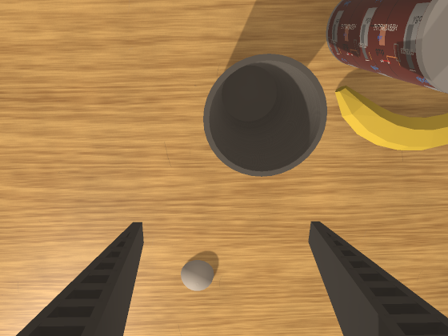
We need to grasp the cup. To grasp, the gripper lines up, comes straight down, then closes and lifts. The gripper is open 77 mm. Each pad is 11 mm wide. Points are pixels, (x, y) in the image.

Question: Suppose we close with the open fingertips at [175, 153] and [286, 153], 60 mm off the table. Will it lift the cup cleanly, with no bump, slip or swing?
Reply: No
